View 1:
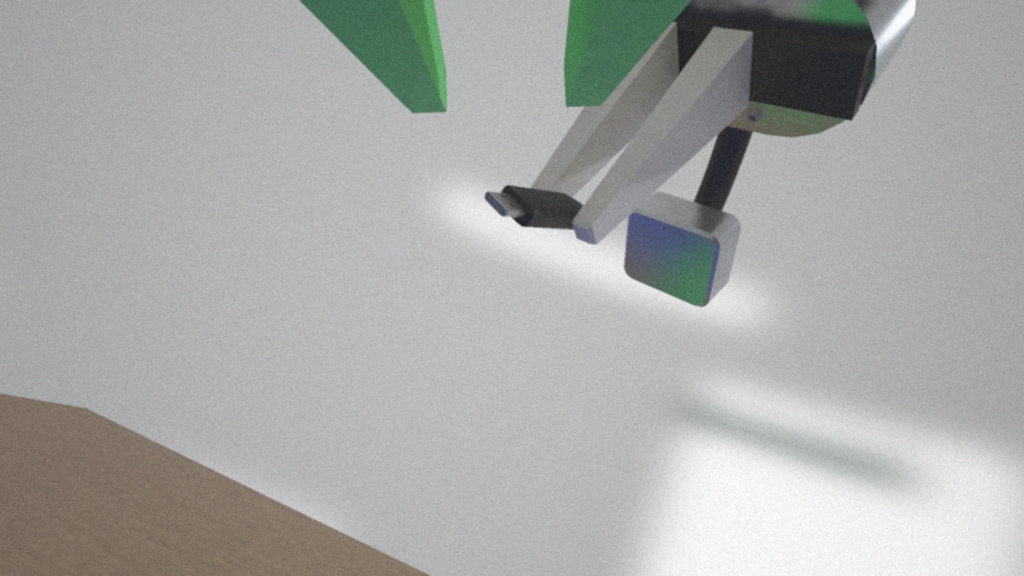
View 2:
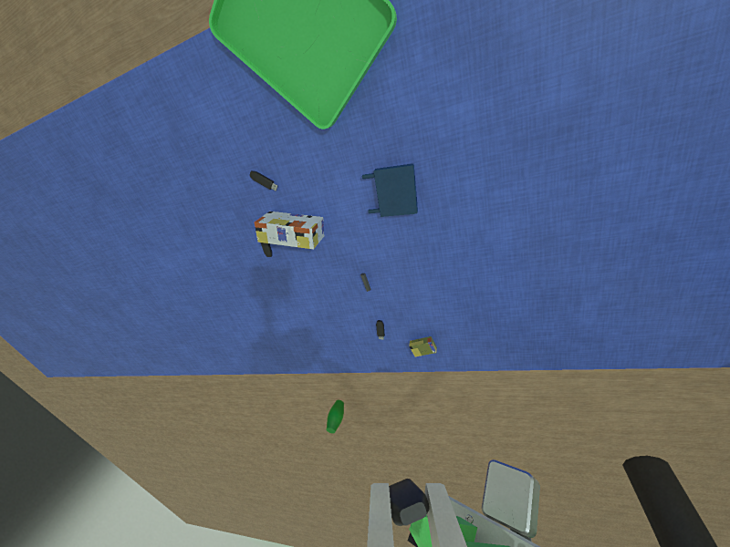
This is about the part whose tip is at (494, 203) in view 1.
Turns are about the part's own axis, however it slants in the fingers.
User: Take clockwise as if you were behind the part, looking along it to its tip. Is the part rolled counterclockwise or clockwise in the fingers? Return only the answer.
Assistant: counterclockwise
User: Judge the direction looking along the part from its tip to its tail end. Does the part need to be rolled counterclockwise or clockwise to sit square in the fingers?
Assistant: counterclockwise
